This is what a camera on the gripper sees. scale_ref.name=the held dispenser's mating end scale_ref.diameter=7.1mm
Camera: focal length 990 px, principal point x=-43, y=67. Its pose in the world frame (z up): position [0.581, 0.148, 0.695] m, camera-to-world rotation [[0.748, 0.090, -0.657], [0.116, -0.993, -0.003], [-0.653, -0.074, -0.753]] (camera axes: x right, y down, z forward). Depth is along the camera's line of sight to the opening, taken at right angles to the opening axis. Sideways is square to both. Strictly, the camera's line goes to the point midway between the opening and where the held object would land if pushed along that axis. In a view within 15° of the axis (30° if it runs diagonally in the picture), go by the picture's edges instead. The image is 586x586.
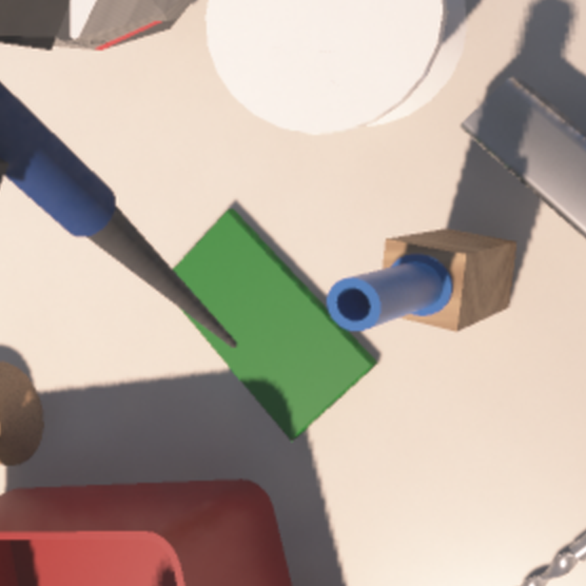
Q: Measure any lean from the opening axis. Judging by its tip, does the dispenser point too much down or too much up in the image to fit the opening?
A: down
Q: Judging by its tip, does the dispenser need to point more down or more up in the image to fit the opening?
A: up
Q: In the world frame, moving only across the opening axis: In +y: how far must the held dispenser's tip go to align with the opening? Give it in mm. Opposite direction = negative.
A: 1
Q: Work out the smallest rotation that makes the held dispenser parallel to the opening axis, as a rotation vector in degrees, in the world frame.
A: [30, 9, 0]
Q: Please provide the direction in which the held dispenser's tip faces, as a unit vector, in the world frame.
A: [0.15, -0.50, -0.85]
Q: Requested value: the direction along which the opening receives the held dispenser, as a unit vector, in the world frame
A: [0.00, 0.00, -1.00]
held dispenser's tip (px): x=233, y=344
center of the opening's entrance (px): x=353, y=304
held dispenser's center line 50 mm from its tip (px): x=83, y=204
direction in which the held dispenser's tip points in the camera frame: [0.61, 0.58, 0.55]
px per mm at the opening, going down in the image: 4.7
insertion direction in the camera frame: [0.65, 0.07, 0.75]
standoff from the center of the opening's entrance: 62 mm
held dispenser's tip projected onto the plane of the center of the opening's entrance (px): x=354, y=307
